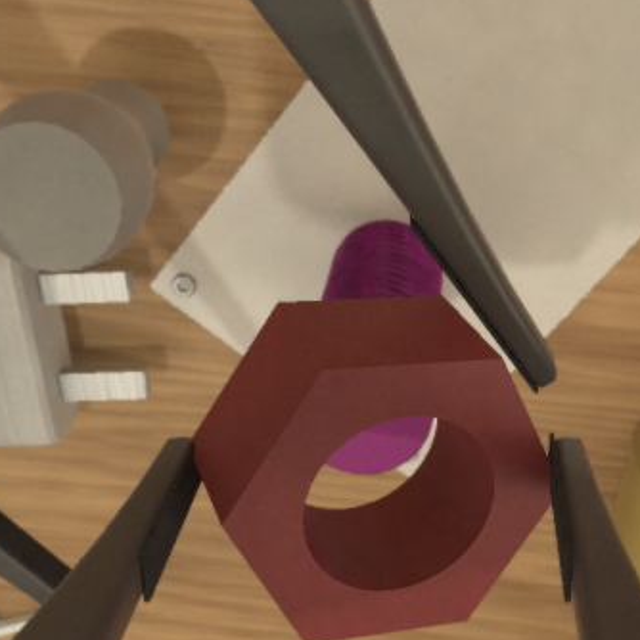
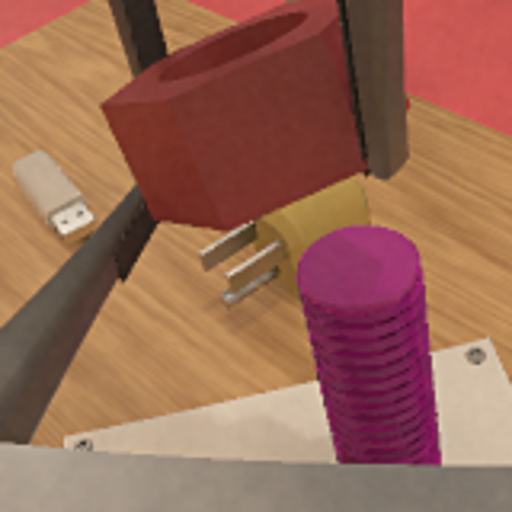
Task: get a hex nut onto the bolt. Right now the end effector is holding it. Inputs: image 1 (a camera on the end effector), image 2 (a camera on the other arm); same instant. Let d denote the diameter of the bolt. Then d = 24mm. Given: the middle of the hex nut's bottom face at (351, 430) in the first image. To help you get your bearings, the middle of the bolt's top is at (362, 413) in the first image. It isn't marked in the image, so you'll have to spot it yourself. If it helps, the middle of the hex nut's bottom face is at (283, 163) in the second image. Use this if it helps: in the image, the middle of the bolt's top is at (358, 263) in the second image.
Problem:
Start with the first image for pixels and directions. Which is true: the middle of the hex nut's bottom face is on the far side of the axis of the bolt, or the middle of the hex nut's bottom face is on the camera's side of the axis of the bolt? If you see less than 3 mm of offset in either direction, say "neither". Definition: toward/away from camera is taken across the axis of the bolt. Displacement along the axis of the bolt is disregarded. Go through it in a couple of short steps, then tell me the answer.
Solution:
The first image: leading end at (351, 430), bolt at (362, 413)
The second image: leading end at (283, 163), bolt at (358, 263)
Let g be the gap along the axis, d the offset away from the first image's camera, and s the offset to the right in the first image
s ≈ -1.1 mm
In the first image it looks 2.4 mm out along the axis: 0.44 g + 0.9 d + 0.01 s = 2.4
In the second image it looks 17.1 mm out along the axis: 0.74 g + 0.39 d + 0.55 s = 17.1
Solving: g = 30.3 mm, d = -12.1 mm
Answer: camera's side
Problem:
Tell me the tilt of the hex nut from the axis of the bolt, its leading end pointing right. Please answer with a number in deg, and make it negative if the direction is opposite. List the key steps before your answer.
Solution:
Leading end at (351, 430)
20 mm back along its center line: (400, 504)
If it were straight, that would be at (337, 503)
The difference has a component of 62.2 px right
At about 8.19 px/mm, that's 62.2 / 8.19 = 7.6 mm
Its rear end leans asin(7.6 / 20) = 22° that way, so its leading end points left
Answer: -22
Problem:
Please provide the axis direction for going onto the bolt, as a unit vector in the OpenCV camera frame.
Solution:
[0.00, -0.47, 0.88]
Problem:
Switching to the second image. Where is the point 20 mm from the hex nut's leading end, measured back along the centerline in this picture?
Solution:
(233, 47)
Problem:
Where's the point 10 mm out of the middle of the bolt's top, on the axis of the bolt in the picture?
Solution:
(351, 222)
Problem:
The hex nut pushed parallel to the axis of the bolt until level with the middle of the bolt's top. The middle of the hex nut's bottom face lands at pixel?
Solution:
(310, 301)
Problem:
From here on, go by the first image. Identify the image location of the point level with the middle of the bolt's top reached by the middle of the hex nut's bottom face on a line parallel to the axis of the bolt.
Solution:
(367, 344)
